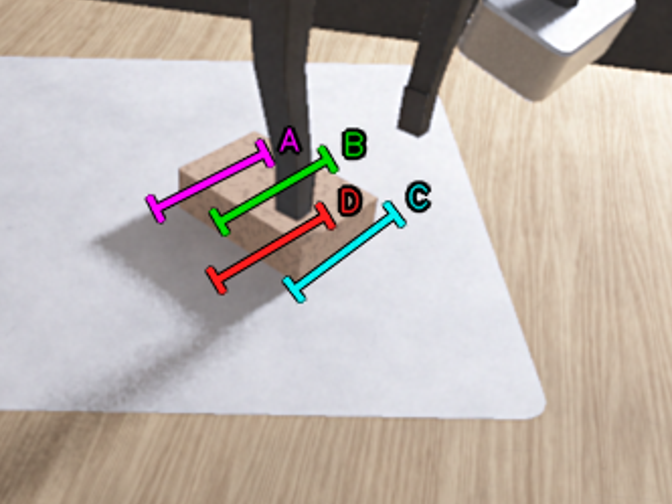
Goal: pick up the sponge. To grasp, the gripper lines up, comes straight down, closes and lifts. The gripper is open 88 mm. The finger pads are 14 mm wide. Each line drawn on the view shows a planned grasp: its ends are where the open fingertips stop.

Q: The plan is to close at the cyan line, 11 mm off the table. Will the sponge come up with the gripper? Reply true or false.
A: false
